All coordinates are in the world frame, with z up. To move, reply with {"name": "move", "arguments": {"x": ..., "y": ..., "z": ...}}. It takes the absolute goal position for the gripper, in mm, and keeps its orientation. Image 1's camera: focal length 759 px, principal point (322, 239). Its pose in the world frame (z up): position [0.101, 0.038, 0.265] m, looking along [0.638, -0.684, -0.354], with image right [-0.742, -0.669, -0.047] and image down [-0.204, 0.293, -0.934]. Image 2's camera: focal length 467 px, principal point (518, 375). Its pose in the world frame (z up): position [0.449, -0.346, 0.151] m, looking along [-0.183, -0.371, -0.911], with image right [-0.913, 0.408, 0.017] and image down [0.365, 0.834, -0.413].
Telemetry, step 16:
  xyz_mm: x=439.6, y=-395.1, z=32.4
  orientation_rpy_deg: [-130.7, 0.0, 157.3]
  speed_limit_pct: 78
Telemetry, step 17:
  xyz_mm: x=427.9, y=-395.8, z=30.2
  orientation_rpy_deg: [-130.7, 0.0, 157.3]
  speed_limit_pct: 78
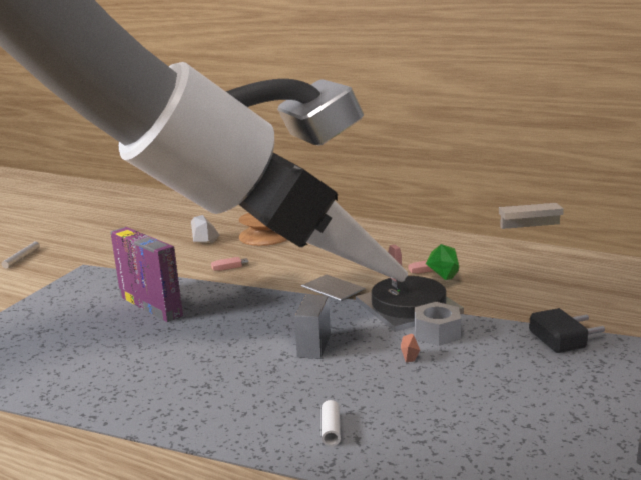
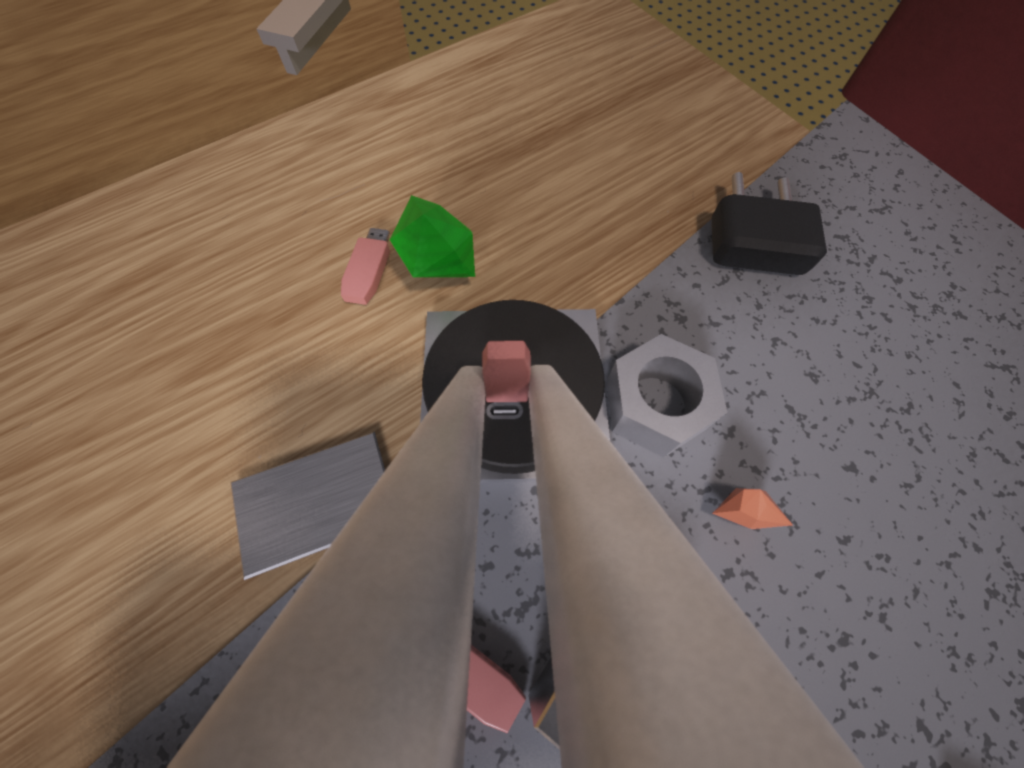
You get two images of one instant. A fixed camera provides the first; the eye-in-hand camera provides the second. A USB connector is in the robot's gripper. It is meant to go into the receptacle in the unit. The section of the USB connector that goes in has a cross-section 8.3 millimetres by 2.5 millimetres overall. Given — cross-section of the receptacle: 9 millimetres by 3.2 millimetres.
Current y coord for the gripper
-395.8 mm
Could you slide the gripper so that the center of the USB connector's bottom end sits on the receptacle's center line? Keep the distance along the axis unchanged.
{"name": "move", "arguments": {"x": 429.1, "y": -394.9, "z": 30.2}}
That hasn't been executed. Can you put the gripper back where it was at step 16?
{"name": "move", "arguments": {"x": 439.6, "y": -395.1, "z": 32.4}}
